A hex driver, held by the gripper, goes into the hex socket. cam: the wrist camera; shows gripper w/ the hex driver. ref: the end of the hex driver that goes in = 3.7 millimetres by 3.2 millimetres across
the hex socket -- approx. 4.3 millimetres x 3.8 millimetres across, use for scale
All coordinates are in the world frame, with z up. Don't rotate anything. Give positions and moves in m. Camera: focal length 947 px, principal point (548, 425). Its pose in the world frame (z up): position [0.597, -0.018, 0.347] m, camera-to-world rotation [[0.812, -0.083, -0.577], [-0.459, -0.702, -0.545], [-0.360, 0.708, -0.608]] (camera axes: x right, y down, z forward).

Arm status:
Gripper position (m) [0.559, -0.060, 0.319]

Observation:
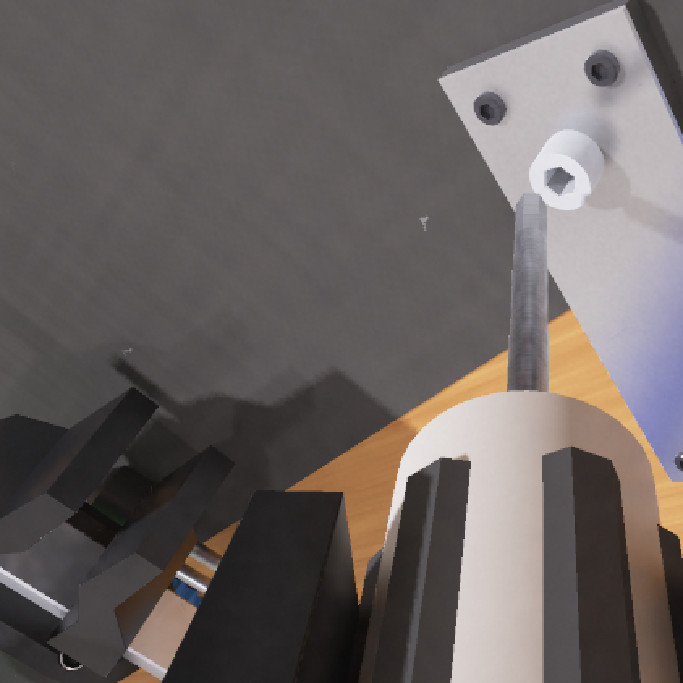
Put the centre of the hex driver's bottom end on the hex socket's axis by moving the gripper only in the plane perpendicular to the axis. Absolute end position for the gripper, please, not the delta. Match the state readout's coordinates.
[0.559, -0.062, 0.319]
